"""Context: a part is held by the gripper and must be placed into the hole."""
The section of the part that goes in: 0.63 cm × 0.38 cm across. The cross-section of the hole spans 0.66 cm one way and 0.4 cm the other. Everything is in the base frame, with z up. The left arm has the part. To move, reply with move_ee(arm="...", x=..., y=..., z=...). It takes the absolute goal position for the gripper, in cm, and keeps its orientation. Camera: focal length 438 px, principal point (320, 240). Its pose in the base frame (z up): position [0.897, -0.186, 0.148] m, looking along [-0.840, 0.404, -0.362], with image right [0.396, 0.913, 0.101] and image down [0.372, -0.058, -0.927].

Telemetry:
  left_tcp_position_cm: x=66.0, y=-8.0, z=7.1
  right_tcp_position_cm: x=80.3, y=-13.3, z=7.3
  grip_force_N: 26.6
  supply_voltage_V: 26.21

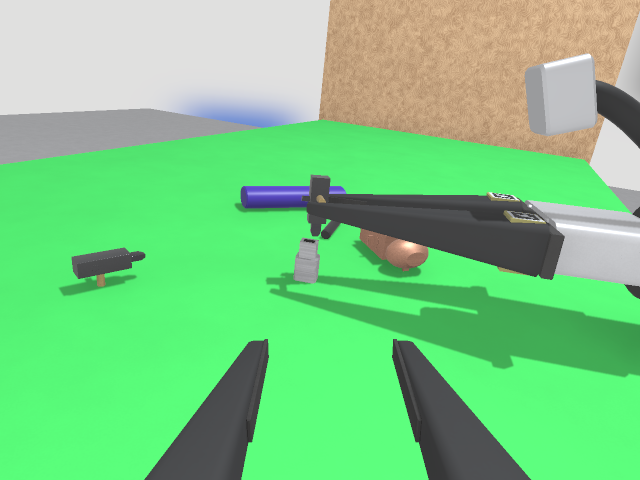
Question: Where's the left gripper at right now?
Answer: x=66.0, y=-8.0, z=7.1
